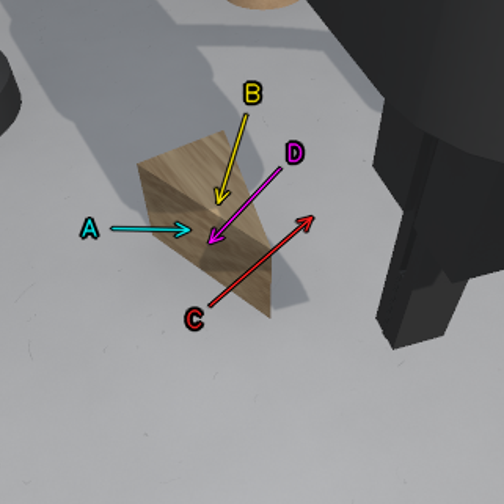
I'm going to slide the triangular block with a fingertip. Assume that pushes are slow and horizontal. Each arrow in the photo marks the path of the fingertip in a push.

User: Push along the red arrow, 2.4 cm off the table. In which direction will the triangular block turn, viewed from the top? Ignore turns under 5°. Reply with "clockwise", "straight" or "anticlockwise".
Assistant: anticlockwise
